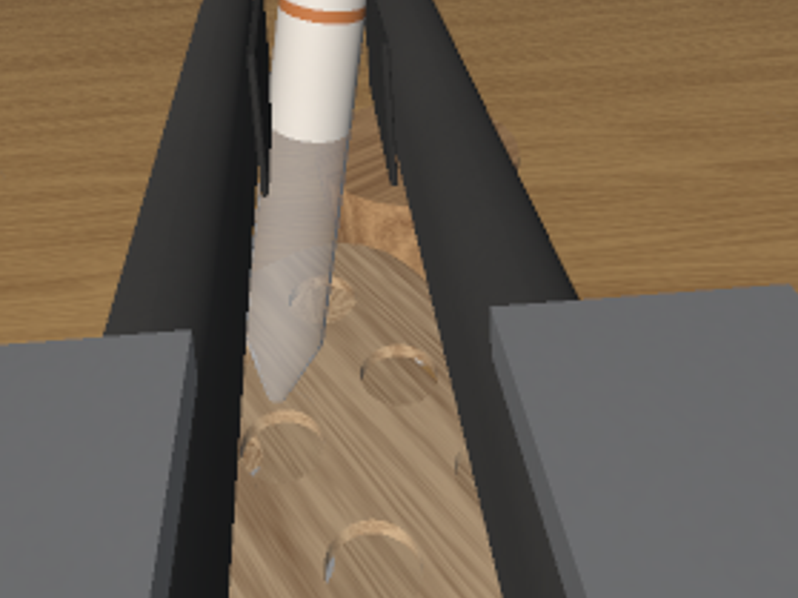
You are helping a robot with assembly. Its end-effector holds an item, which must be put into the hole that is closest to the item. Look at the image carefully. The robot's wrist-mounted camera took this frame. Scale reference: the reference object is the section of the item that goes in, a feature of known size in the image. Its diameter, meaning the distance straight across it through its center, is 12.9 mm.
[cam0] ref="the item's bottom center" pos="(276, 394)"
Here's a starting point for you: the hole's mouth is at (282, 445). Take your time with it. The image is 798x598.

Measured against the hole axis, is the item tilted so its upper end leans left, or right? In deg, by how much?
Right, 11.0°

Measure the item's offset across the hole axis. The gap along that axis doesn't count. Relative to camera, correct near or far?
Far
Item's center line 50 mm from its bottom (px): (310, 109)
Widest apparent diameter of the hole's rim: 85 px
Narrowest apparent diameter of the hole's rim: 71 px
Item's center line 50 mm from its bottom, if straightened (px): (246, 112)
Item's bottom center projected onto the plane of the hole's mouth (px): (282, 450)
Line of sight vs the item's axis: 47.8°
